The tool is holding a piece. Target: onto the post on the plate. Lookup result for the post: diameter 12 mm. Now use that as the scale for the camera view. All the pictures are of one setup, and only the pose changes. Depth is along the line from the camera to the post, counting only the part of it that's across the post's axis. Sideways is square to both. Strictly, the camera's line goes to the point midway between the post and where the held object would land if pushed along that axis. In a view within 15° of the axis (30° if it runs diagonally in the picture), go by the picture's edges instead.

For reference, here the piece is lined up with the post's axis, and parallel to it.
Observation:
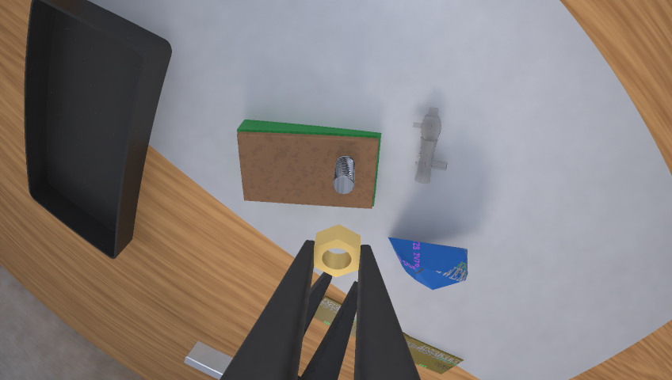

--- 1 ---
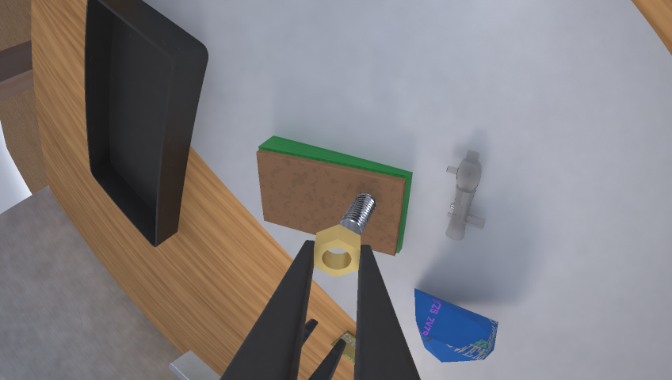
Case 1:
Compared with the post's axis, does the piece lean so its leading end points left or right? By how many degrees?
left, 17 degrees
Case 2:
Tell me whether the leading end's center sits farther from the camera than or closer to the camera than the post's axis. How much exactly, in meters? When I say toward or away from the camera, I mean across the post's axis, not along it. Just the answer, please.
closer, 0.0026 m
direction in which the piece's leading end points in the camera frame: [0.07, -0.53, 0.85]

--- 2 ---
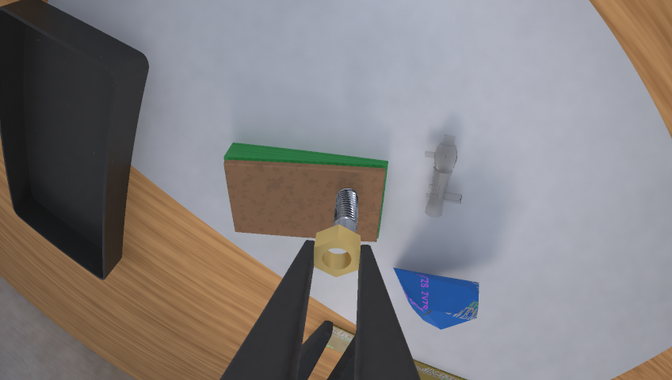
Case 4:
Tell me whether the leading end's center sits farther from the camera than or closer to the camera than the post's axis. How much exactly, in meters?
closer, 0.0043 m
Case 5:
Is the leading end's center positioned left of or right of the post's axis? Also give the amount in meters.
left, 0.0027 m
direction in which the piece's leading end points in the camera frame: [0.07, -0.53, 0.85]

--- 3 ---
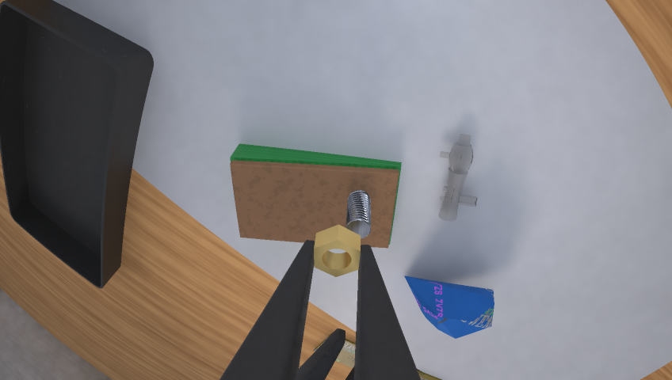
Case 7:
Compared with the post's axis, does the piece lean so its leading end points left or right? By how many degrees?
left, 1 degree
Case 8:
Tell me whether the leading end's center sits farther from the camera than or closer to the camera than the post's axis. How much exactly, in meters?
farther, 0.0009 m
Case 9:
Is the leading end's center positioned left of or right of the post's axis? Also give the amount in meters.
left, 0.0088 m
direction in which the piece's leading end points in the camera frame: [0.05, -0.55, 0.83]

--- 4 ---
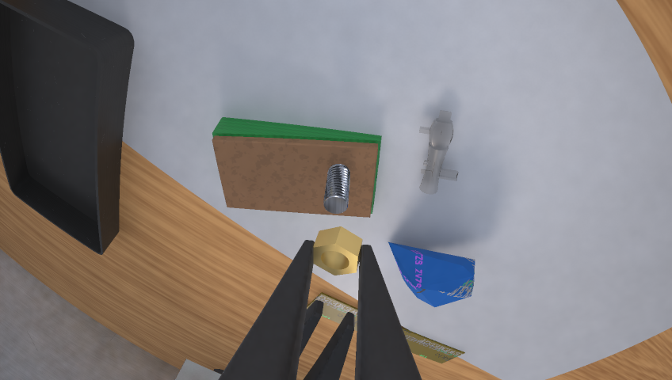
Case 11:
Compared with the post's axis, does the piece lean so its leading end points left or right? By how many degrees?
right, 10 degrees
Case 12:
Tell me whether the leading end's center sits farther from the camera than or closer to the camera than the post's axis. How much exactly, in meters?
farther, 0.0036 m
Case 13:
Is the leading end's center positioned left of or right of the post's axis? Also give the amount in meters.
right, 0.0038 m
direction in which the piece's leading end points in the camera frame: [0.24, -0.64, 0.73]

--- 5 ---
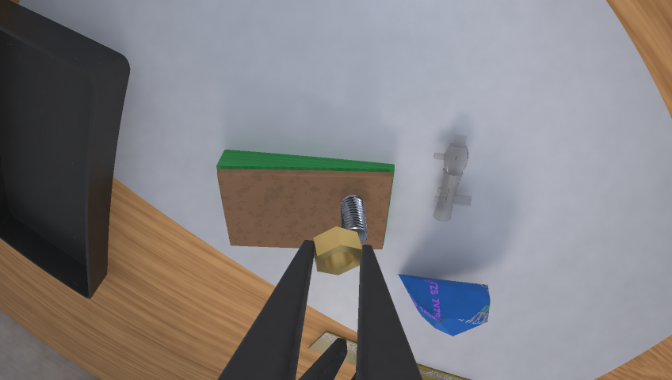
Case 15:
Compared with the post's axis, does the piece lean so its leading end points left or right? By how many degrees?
left, 11 degrees
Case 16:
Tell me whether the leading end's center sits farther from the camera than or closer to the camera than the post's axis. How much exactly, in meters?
closer, 0.0012 m
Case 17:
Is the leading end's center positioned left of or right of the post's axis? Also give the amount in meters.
left, 0.0089 m
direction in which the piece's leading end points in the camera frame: [-0.20, -0.68, 0.71]

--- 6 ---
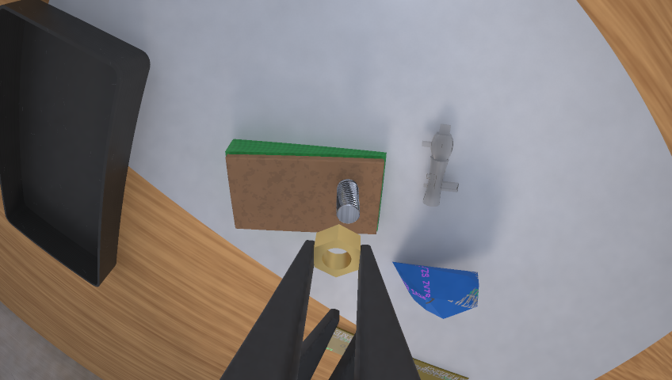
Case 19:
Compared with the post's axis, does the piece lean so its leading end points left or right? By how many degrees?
right, 3 degrees
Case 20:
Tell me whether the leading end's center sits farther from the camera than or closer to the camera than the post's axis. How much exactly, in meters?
closer, 0.0008 m
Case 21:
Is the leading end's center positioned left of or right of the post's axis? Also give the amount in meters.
left, 0.0046 m
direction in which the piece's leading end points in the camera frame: [0.07, -0.53, 0.85]

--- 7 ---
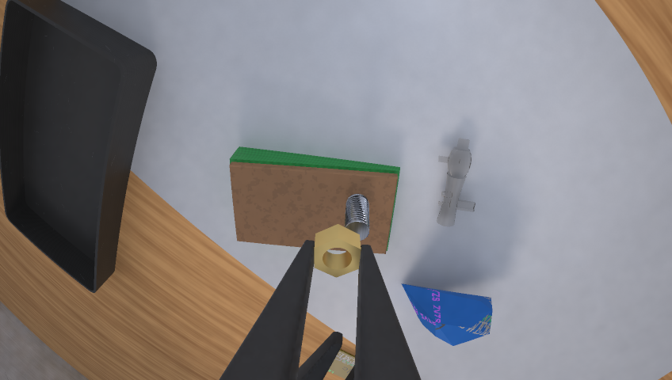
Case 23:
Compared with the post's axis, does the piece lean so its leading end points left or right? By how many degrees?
left, 4 degrees
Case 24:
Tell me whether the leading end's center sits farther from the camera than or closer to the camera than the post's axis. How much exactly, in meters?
farther, 0.0013 m
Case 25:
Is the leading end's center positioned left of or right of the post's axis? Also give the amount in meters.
left, 0.0085 m
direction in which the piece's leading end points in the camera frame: [0.00, -0.51, 0.86]
